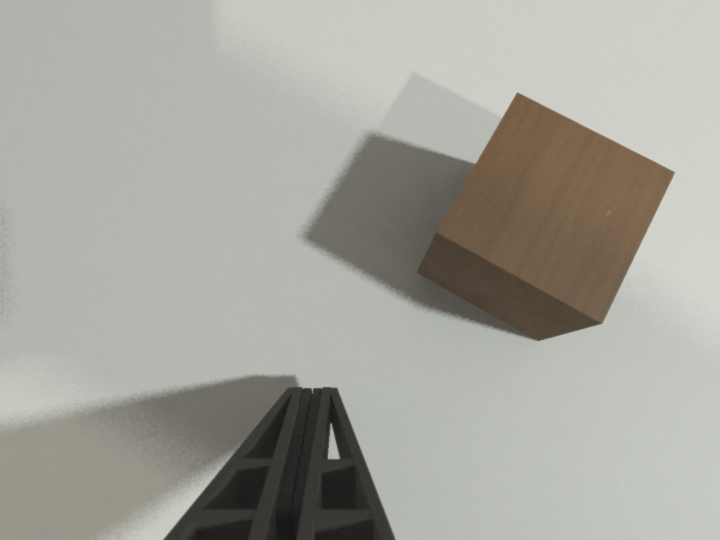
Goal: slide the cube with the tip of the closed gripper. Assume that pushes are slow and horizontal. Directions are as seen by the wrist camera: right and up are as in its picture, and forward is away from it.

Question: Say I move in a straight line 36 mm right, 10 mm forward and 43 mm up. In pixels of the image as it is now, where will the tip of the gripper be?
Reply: (468, 206)

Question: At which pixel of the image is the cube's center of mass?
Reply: (528, 229)

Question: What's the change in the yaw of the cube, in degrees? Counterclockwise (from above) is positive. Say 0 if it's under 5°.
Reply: -35
